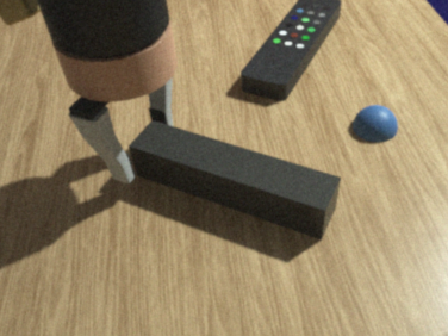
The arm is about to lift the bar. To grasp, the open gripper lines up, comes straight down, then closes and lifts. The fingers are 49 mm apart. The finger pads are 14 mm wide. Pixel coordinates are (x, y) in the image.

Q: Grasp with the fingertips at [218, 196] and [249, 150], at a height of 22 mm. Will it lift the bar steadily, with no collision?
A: Yes.
